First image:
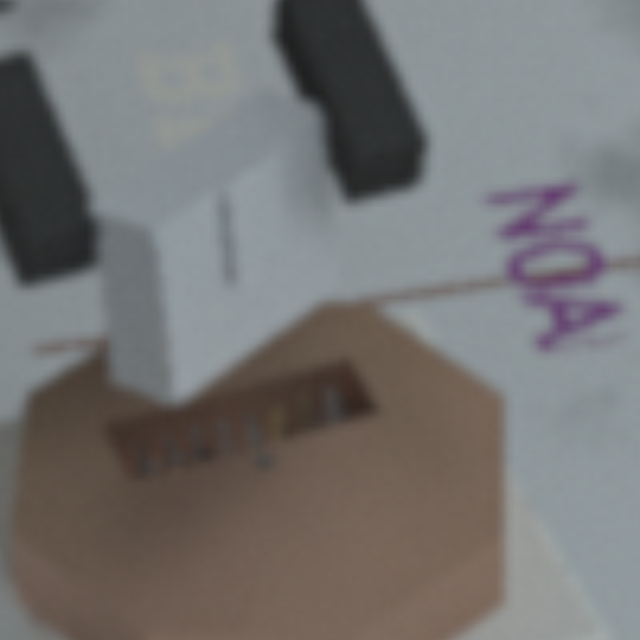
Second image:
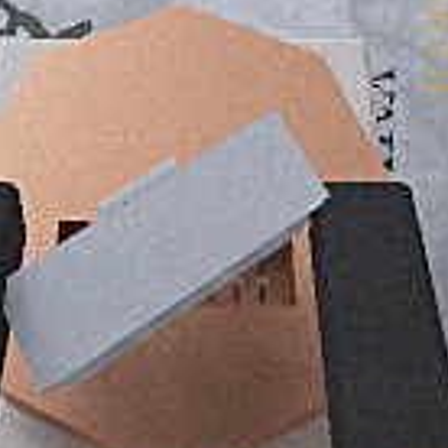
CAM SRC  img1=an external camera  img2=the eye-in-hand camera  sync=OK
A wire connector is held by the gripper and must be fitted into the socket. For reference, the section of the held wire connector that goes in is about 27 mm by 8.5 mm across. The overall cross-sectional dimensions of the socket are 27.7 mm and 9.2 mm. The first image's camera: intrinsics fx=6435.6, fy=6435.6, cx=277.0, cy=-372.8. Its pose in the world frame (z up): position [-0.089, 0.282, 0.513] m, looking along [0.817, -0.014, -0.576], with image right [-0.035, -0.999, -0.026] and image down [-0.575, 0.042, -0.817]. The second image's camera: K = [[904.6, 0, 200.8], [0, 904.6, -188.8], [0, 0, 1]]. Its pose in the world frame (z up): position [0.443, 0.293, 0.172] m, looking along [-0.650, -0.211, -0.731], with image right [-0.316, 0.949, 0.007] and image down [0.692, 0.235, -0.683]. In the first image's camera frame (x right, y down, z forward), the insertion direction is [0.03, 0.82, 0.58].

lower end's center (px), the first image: [227, 336]
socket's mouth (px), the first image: [240, 419]
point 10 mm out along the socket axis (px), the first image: [237, 346]
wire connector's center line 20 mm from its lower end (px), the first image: [210, 169]
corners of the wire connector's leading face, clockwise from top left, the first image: [112, 384], [278, 268], [340, 289], [175, 407]
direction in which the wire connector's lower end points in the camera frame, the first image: [0.08, 0.90, 0.42]
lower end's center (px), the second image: [172, 267]
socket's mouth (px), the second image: [174, 263]
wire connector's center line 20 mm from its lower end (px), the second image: [166, 242]
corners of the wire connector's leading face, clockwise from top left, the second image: [40, 302], [257, 162], [300, 233], [77, 385]
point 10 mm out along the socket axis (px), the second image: [172, 233]
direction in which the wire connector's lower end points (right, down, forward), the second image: [0.00, 0.53, 0.85]
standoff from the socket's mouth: 8.9 mm
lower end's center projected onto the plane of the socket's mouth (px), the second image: [173, 292]
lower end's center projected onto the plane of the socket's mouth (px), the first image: [230, 400]

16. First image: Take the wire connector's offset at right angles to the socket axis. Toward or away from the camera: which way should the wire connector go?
Toward the camera

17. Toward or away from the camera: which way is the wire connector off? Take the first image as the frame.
Away from the camera

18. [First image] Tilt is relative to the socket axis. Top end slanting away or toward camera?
away

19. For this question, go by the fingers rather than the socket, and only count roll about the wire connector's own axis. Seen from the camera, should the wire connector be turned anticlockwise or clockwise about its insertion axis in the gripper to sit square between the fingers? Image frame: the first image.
Clockwise

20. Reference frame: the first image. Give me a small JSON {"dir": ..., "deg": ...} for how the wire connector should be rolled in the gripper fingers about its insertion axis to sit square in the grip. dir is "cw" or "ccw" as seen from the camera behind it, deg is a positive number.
{"dir": "cw", "deg": 31}

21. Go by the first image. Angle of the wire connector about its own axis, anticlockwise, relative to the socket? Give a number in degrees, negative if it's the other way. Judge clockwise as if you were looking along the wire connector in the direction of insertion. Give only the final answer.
31

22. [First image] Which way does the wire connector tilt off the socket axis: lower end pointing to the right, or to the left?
right

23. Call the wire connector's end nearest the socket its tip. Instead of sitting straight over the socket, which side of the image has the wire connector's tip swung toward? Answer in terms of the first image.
Right

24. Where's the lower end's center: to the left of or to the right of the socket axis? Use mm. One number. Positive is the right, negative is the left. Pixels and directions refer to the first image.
-1.0

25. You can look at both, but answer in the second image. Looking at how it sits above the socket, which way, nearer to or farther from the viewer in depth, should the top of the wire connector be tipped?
Away from the viewer

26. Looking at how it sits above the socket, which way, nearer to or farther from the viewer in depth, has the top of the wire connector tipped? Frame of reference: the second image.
Toward the viewer
